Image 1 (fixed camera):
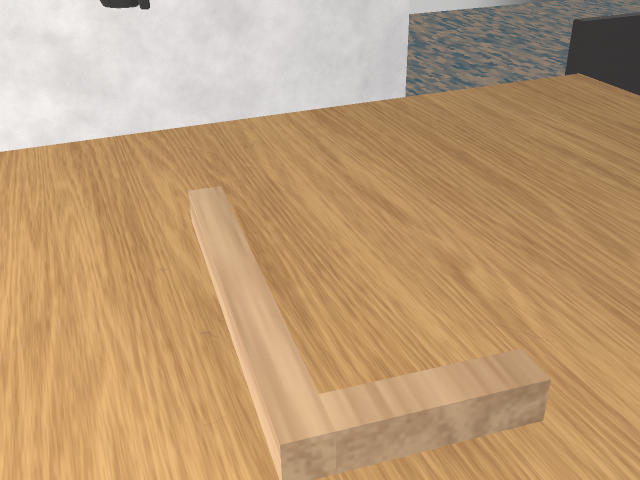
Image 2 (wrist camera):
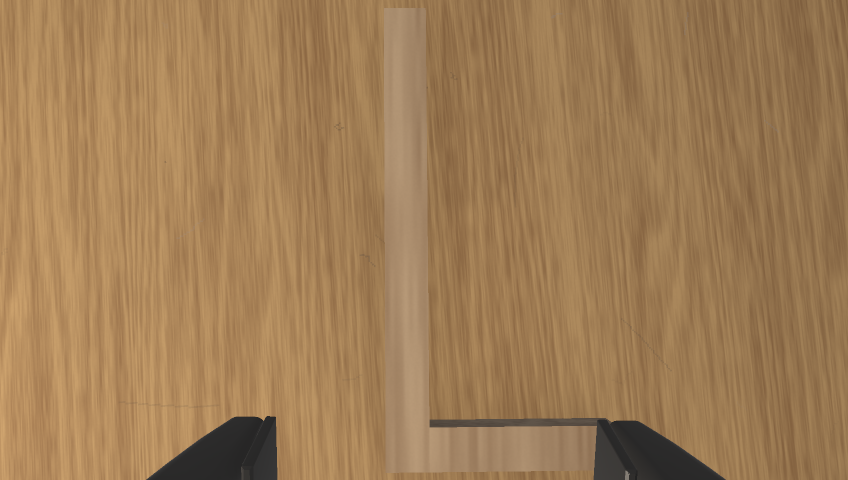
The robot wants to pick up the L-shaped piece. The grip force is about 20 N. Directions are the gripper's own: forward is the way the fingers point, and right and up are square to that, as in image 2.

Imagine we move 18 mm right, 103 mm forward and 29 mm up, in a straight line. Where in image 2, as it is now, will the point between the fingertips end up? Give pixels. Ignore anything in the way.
[484, 225]

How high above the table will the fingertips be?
29 mm

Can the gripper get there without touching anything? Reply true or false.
true
